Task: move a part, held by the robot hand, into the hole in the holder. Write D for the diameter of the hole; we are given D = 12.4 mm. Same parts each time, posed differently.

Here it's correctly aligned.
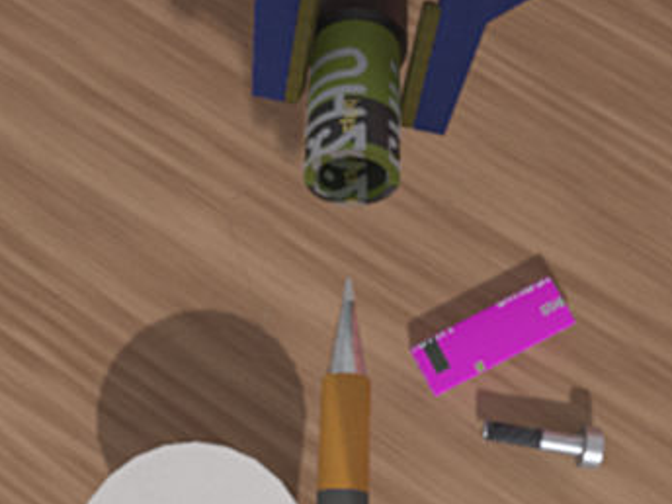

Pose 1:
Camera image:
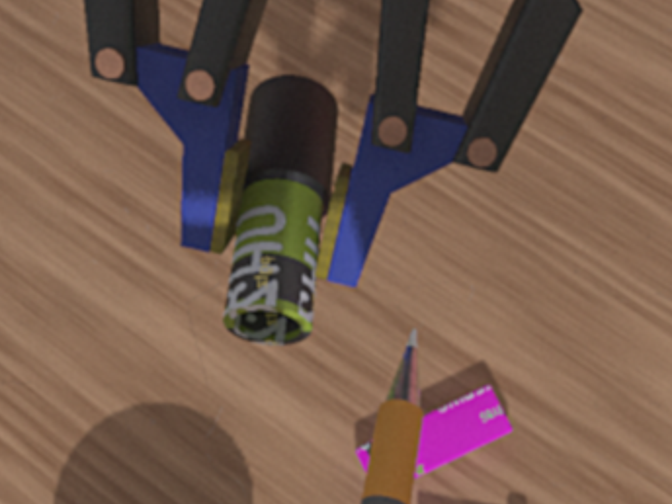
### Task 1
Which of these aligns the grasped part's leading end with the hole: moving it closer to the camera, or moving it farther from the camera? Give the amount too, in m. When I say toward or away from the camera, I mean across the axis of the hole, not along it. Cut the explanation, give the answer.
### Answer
0.0044 m farther
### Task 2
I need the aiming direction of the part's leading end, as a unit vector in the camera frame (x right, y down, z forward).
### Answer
[0.20, -0.79, 0.58]
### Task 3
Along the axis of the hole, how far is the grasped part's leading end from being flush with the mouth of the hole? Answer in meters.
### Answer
0.0008 m

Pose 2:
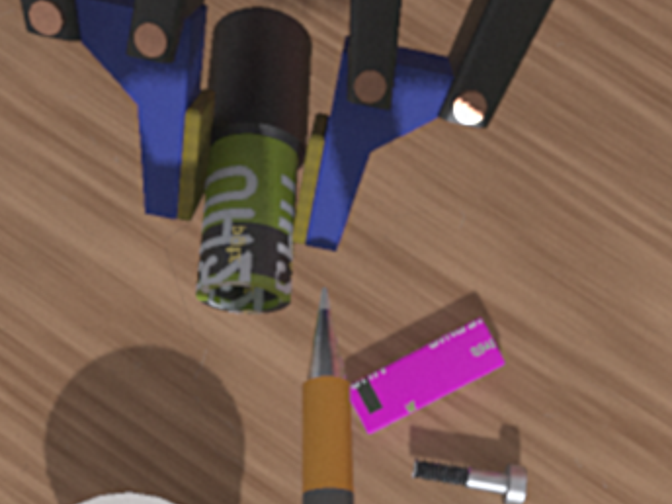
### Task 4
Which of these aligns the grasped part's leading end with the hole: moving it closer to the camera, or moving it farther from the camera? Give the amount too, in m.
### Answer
0.0076 m farther
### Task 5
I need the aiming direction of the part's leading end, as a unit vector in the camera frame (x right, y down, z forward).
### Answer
[-0.02, -0.90, 0.44]
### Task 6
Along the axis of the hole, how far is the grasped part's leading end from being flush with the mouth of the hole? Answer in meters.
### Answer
0.0002 m

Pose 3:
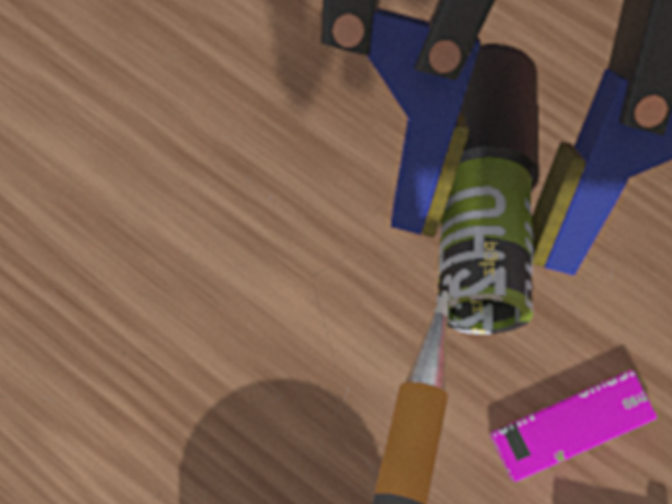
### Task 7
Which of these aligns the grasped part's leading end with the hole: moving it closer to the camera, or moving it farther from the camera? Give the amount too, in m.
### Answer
0.0130 m farther
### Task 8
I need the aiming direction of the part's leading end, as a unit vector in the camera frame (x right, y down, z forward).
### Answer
[0.25, -0.89, 0.39]
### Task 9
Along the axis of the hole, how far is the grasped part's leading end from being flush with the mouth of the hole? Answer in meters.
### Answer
0.0024 m

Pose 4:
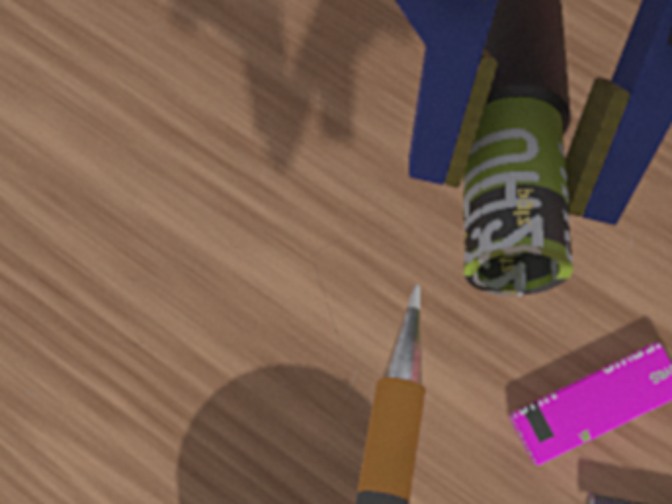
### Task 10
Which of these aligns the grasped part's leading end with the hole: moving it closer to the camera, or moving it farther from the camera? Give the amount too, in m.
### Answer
0.0000 m
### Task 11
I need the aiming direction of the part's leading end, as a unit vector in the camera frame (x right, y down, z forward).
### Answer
[0.19, -0.90, 0.39]
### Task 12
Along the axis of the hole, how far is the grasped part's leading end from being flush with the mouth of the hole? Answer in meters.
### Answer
0.0019 m
